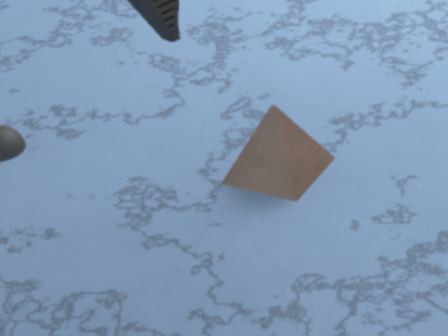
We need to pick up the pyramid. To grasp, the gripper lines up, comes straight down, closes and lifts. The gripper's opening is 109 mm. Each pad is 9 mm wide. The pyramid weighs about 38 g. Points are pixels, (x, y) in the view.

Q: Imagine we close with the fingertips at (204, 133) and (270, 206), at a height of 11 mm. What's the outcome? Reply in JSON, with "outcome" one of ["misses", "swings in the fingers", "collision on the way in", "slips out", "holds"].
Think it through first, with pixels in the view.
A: Way in: clear.
The fingers overlap it by 7 mm from their tips.
They meet a corner or a slope.
That's too steep for friction to hold.
Answer: {"outcome": "slips out"}
